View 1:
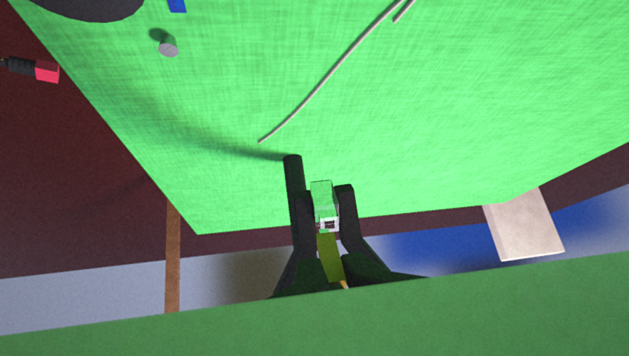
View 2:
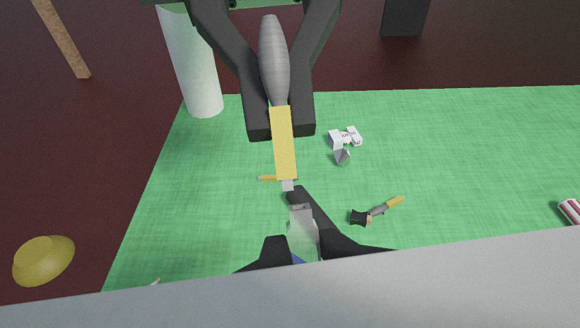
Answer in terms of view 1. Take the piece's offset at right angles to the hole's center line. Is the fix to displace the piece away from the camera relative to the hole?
Yes

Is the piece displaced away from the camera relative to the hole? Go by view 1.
No

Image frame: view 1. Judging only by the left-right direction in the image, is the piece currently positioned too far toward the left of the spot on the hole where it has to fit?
Yes

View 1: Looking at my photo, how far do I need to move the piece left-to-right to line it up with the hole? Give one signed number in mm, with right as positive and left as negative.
+3 mm
